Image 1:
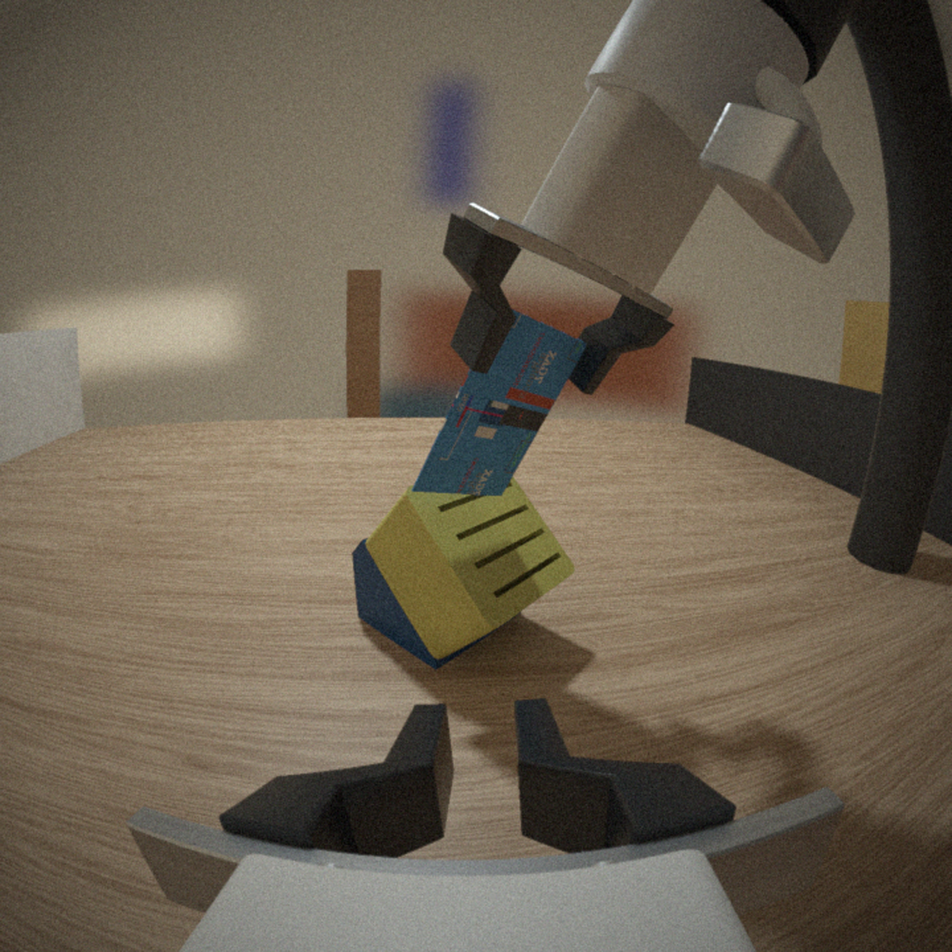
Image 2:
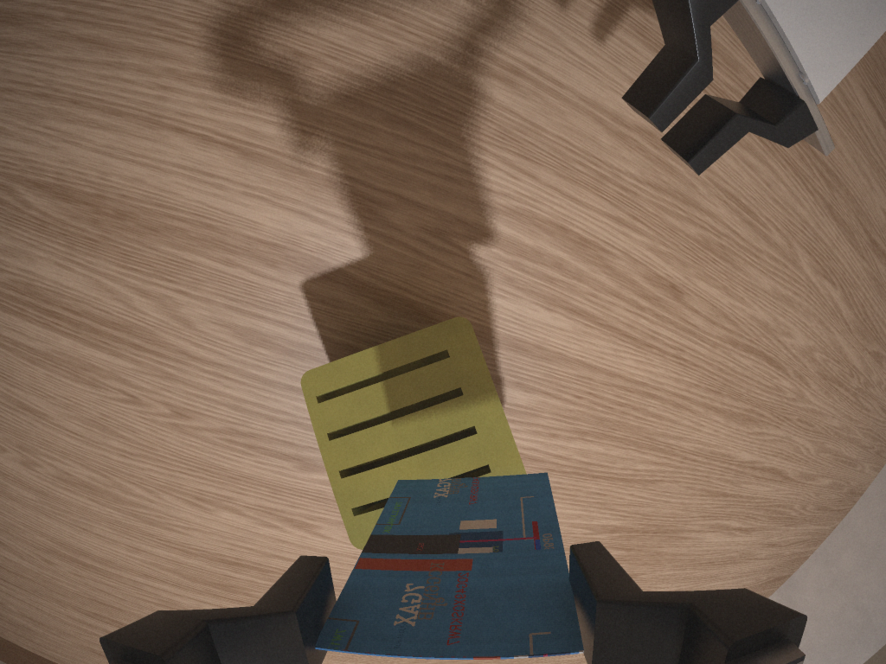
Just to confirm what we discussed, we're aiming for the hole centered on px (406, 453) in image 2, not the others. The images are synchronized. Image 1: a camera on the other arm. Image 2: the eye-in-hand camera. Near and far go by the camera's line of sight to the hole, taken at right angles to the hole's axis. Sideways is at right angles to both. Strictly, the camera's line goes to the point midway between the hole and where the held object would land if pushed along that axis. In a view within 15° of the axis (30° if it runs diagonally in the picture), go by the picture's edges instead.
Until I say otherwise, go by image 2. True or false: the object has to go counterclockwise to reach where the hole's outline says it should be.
True.
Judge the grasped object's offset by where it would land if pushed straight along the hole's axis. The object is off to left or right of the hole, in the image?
Right
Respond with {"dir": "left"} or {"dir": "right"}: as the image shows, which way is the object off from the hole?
{"dir": "right"}
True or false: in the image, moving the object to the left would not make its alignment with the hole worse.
True
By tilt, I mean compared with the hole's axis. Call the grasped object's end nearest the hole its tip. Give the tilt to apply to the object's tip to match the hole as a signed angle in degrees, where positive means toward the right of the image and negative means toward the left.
-3°
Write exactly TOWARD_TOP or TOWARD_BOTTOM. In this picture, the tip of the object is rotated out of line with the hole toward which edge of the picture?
TOWARD_TOP
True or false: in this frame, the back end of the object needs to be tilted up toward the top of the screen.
True
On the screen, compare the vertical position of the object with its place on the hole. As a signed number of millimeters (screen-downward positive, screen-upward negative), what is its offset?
+9 mm
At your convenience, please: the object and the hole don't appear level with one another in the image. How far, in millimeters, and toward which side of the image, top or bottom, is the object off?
Toward the bottom, 9 mm
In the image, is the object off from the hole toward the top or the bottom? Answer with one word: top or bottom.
bottom
